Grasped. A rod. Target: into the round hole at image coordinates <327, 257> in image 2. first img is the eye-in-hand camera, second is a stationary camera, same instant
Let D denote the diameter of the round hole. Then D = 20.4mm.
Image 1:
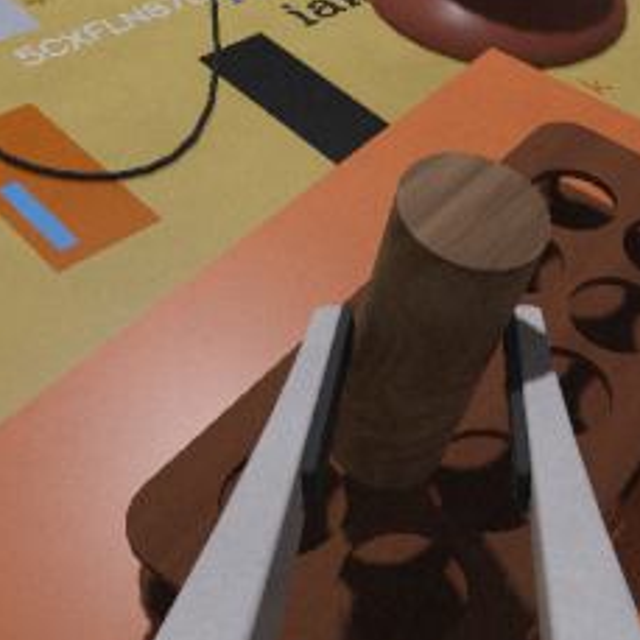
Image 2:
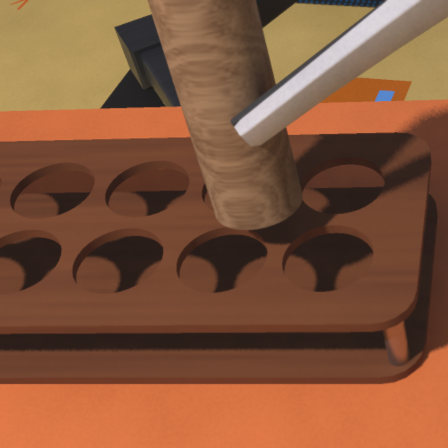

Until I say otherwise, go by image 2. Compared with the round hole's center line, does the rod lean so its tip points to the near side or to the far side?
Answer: Near side
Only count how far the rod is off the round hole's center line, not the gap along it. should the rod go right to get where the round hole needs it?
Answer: yes
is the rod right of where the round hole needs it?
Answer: no
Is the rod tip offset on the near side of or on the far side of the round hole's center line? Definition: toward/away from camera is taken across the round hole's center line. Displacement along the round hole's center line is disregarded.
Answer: Far side
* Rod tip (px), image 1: (386, 434)
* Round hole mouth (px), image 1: (283, 500)
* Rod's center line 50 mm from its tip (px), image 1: (467, 228)
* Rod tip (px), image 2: (258, 203)
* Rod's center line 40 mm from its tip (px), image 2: (212, 37)
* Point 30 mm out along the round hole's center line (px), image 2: (302, 153)
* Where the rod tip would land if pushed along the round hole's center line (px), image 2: (267, 231)
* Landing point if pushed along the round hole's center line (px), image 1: (383, 464)
